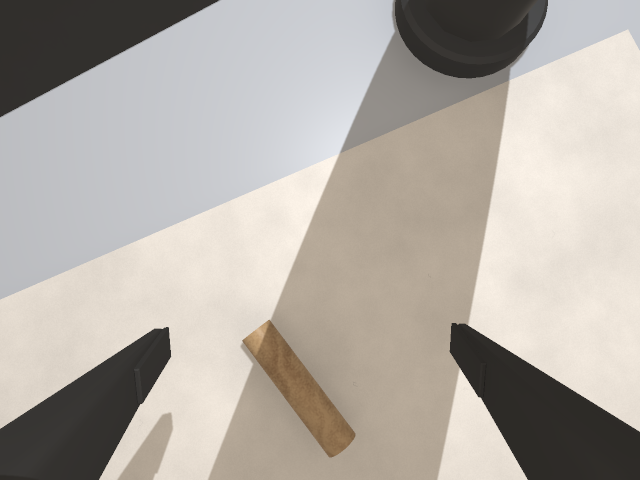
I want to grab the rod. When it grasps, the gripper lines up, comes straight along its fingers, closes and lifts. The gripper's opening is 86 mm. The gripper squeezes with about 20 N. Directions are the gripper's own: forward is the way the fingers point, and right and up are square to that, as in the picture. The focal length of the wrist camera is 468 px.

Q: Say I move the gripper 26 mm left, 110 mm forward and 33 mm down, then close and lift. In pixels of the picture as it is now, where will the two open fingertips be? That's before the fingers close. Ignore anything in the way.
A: [185, 309] and [341, 307]

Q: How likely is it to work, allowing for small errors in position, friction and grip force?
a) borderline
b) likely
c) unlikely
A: c
